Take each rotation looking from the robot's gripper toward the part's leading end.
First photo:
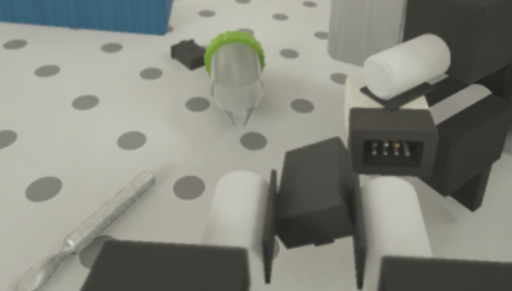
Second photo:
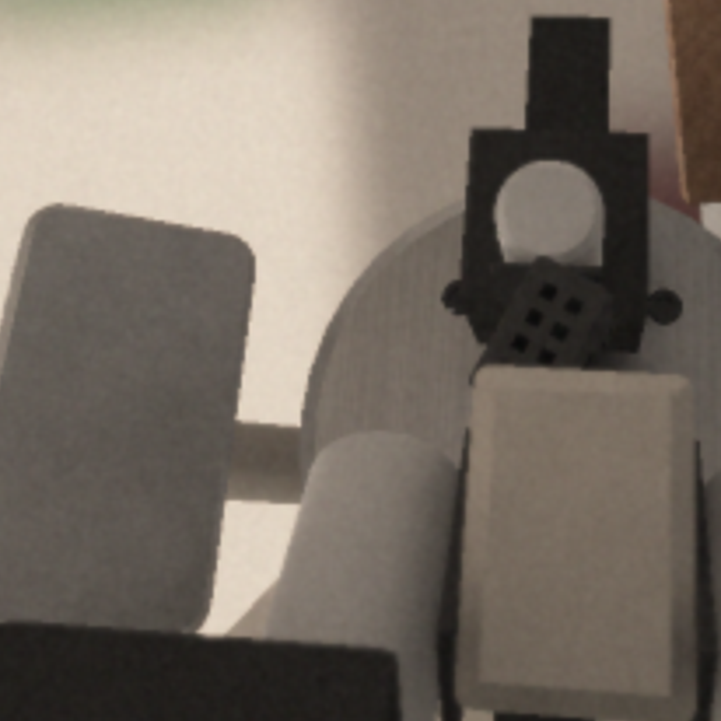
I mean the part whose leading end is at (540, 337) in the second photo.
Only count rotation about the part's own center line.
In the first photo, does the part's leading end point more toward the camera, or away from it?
away
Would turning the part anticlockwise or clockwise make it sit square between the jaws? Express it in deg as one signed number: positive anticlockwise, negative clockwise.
-27
